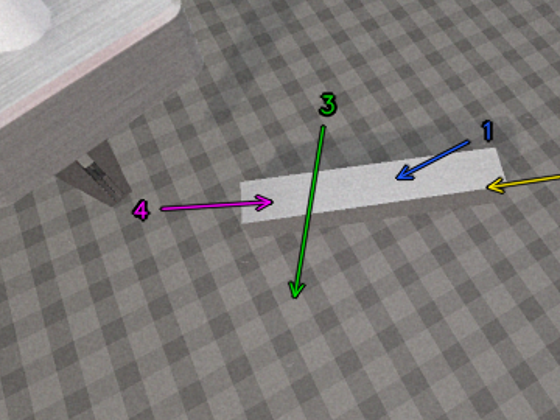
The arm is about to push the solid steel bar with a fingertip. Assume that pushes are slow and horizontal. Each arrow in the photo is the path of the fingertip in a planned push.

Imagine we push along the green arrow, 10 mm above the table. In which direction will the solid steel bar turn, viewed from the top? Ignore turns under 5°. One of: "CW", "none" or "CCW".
CCW

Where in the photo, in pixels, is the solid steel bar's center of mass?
(374, 192)

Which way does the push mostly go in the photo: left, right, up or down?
down
